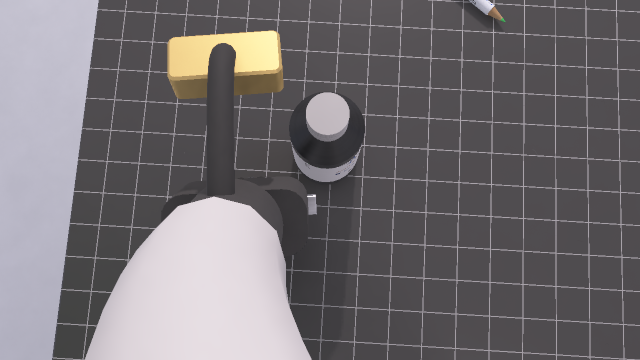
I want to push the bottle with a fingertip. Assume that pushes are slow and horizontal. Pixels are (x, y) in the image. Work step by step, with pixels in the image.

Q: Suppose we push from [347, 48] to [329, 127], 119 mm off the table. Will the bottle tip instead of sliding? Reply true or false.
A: Center of mass: [326, 139]
The push is 119 mm up, and the edge of the base is 27 mm past the center of mass.
Tipping takes table friction over about 0.2, and most tables have more.
Answer: true
